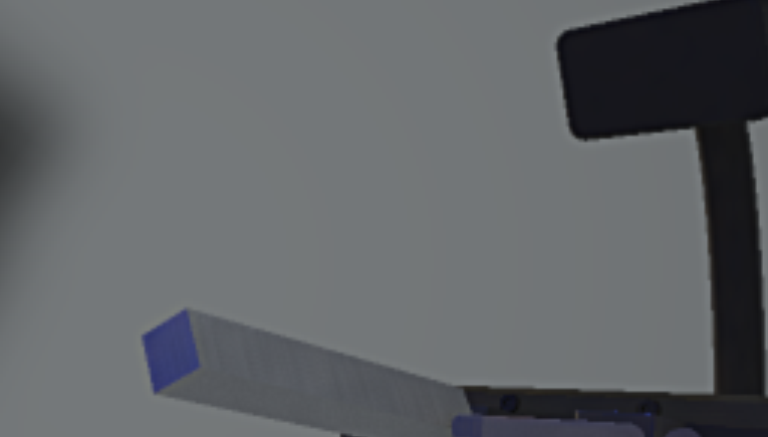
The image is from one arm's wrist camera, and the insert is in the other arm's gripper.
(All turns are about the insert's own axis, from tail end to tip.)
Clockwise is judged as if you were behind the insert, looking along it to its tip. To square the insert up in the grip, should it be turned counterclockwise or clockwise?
counterclockwise
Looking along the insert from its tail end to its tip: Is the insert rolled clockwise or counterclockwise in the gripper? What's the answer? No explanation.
clockwise
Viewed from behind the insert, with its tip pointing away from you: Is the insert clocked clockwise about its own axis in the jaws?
yes
